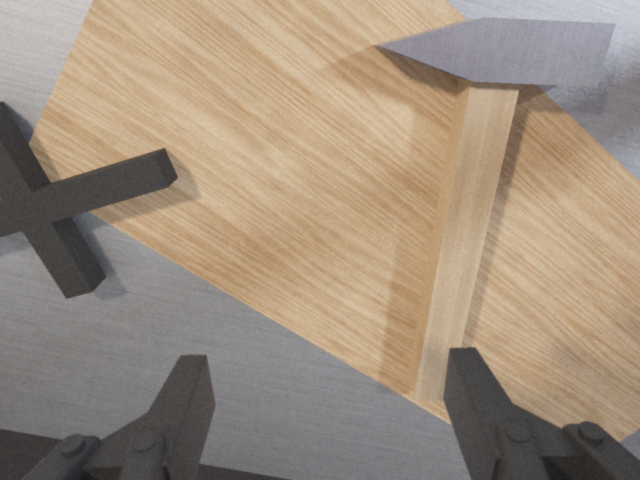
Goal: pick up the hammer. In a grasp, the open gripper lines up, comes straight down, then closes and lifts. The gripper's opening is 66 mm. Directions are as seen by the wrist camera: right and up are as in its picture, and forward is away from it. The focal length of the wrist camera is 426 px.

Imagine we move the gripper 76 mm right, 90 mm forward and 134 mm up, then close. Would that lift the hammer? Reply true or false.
false
